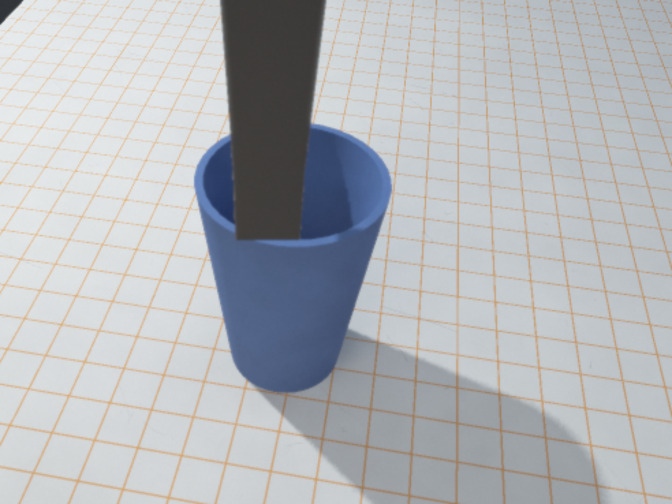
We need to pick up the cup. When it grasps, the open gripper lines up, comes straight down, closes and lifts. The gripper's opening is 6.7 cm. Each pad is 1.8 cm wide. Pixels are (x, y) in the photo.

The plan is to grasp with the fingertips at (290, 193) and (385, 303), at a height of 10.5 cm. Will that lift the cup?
Yes
